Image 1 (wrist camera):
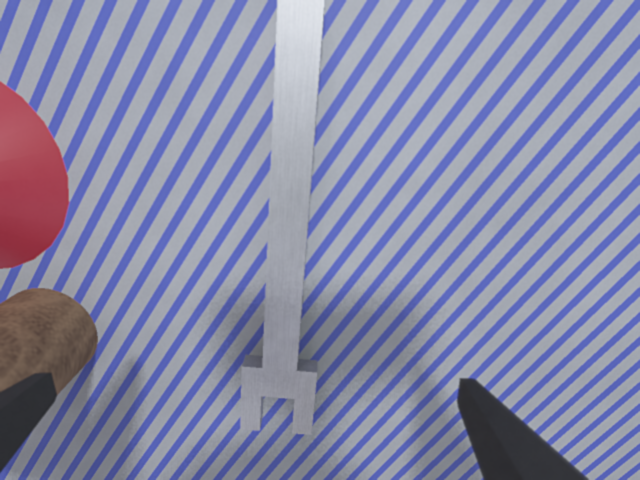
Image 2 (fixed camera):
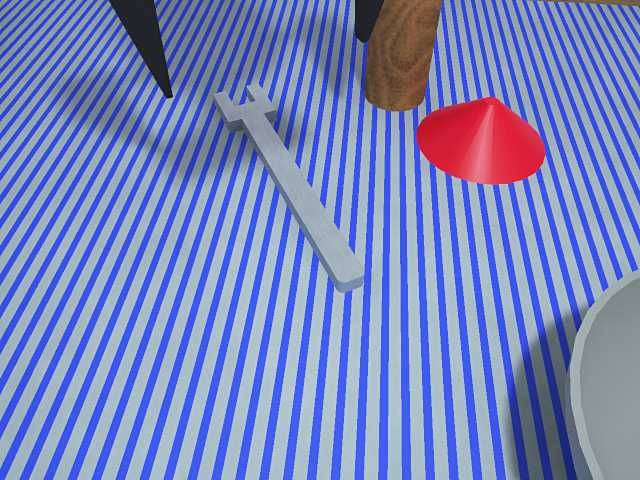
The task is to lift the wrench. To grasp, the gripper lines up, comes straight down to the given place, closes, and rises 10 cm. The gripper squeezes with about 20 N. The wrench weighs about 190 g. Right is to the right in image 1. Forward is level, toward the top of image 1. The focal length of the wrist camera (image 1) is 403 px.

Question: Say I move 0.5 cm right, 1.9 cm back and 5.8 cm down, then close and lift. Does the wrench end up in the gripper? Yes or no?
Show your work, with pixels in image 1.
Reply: Open fingertips: [166, 329] and [423, 332]
Their height above the table: 0.4 cm
Way in: clear.
The fingers overlap it by 0.4 cm from their tips.
Width at the pads: 1.4 cm
Once gripped, the pads press on it head-on.
Weight: about 190 g
Center of mass: [286, 266], 2.9 cm horizontally from the middle of where it's gripped
The pads can hold that.
Answer: Yes

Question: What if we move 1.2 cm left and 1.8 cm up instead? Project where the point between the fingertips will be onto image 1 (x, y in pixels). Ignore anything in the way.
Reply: [186, 441]

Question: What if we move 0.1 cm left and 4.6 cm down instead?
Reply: [272, 304]

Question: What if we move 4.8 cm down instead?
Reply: [276, 301]

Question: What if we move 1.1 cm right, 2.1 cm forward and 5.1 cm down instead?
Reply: [304, 247]

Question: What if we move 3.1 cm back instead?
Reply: [260, 474]

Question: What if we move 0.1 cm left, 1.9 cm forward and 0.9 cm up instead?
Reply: [238, 346]
